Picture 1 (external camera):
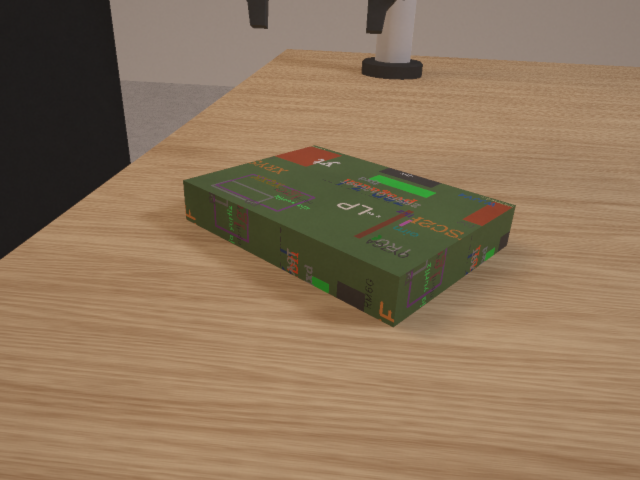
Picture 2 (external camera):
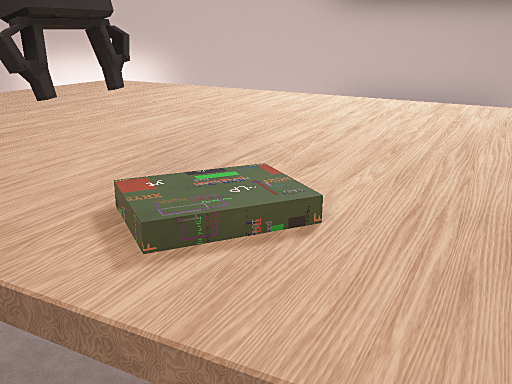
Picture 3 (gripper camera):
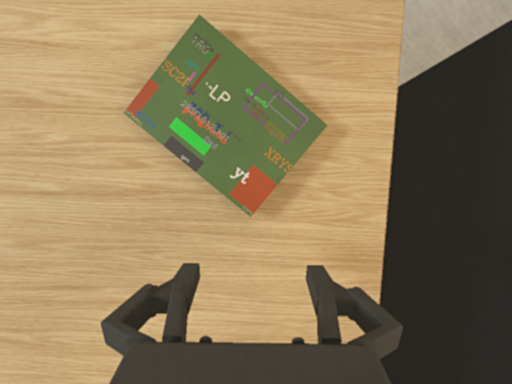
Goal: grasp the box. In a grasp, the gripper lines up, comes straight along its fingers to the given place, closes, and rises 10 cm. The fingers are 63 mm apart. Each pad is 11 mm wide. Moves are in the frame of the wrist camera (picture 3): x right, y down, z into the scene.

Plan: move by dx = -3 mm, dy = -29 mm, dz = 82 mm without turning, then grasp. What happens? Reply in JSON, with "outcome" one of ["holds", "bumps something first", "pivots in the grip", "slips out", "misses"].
{"outcome": "slips out"}

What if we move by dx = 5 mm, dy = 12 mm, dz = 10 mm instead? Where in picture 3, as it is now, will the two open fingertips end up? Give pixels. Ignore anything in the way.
(212, 285) and (311, 287)

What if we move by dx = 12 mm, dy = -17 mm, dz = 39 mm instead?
(227, 231) and (311, 233)

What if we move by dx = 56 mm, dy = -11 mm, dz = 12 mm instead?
(291, 247) and (389, 248)

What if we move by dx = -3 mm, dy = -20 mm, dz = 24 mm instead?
(202, 230) and (294, 231)
